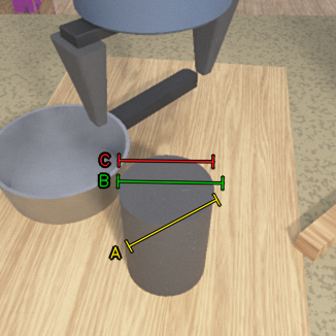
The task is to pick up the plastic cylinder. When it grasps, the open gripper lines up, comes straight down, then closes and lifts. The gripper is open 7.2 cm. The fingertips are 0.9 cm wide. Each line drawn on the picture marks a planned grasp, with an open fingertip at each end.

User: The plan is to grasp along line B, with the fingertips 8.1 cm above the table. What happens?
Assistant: It's held firmly, and lifts cleanly.
